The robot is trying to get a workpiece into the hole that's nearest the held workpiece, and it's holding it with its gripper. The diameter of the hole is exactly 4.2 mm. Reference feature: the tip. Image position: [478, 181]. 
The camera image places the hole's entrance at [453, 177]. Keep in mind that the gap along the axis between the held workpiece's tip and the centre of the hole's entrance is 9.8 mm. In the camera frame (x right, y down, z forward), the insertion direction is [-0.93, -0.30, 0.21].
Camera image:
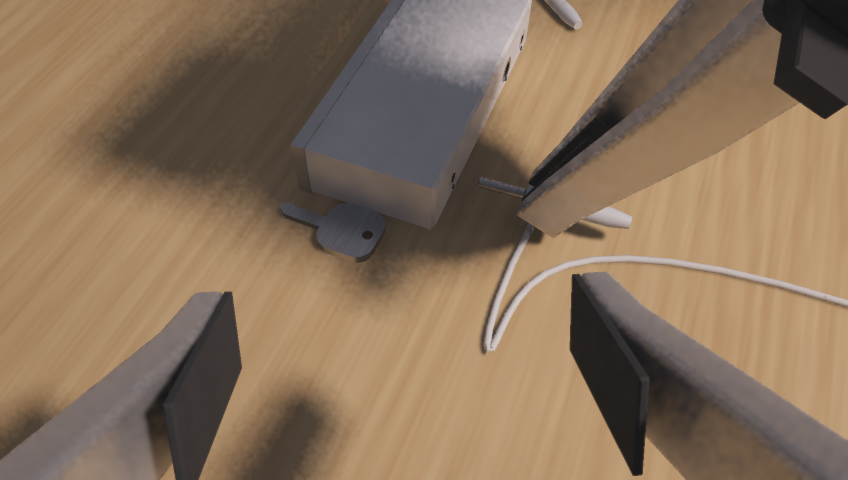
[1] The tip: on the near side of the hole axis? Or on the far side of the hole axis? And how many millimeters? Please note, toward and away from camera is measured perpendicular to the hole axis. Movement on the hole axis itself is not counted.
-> 1.4 mm to the near side

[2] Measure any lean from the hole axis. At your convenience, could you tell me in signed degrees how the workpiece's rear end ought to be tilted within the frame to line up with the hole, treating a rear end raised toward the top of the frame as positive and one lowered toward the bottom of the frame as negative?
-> -2°

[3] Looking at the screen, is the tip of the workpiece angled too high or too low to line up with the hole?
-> Too low

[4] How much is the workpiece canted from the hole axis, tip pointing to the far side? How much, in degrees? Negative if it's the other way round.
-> -1

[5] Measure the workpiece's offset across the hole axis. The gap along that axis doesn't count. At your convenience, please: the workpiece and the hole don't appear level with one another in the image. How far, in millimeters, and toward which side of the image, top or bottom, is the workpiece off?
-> Toward the top, 1.2 mm

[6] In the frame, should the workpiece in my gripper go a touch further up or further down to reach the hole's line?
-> down

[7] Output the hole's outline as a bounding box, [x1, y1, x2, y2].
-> [451, 172, 455, 183]

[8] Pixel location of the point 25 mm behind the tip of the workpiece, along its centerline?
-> [544, 199]

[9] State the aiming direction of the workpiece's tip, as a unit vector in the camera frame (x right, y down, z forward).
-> [-0.94, -0.27, 0.19]

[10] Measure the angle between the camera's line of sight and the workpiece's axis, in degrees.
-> 82

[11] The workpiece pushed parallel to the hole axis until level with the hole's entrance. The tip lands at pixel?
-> [453, 174]

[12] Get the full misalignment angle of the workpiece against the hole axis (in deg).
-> 2
